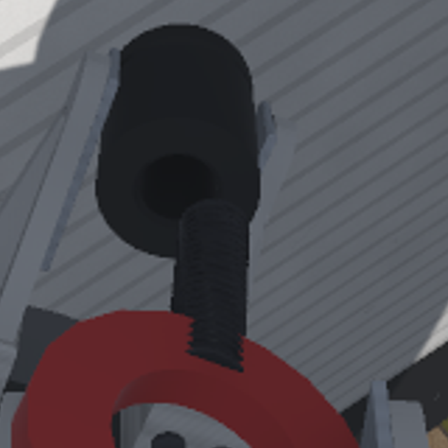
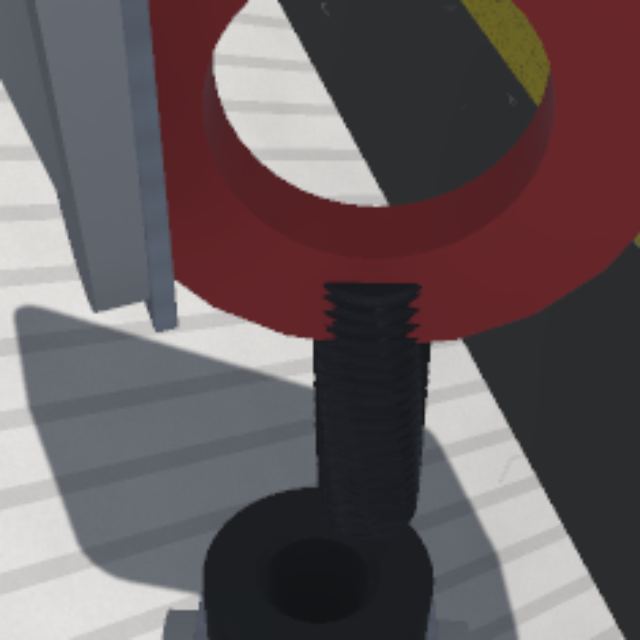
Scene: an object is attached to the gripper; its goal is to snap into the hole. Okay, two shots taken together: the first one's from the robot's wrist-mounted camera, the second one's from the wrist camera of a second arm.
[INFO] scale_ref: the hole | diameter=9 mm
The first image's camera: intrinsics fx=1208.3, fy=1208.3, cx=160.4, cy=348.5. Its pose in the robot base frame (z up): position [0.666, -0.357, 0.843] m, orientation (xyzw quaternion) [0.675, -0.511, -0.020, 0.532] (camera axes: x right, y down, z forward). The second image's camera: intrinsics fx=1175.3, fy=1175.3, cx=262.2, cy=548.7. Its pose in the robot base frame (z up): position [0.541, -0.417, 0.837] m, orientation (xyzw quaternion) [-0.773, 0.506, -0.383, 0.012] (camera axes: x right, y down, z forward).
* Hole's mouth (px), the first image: (177, 191)
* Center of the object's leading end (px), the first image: (214, 226)
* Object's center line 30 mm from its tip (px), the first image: (201, 416)
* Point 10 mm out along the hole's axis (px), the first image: (177, 240)
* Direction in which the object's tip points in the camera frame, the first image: [0.07, -0.66, 0.74]
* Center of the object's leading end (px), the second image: (367, 503)
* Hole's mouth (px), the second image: (317, 574)
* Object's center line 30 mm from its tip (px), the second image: (375, 188)
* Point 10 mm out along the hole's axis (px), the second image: (320, 495)
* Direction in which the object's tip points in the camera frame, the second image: [0.06, 0.58, 0.81]
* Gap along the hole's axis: 7.4 mm
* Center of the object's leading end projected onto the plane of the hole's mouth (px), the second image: (363, 560)
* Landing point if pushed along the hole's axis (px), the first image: (213, 190)
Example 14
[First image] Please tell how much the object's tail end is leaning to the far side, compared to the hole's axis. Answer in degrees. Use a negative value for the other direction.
2
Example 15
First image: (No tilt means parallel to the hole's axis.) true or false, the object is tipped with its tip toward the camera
true
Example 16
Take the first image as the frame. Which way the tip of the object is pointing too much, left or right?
It points too much to the right.
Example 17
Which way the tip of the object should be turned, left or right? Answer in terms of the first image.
It should be turned to the left.
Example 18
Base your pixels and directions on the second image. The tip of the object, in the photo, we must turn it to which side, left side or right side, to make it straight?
left
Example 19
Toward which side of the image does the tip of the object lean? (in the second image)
Right
